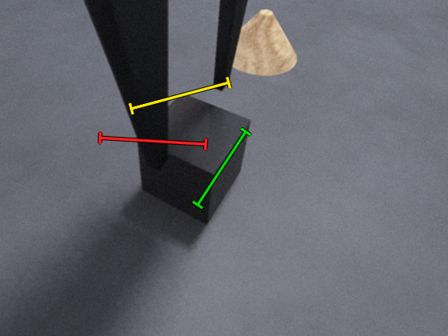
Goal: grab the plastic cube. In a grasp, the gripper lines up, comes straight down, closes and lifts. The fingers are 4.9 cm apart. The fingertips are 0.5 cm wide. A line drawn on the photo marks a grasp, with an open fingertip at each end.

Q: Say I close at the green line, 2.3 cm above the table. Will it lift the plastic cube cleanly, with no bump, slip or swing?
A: Yes
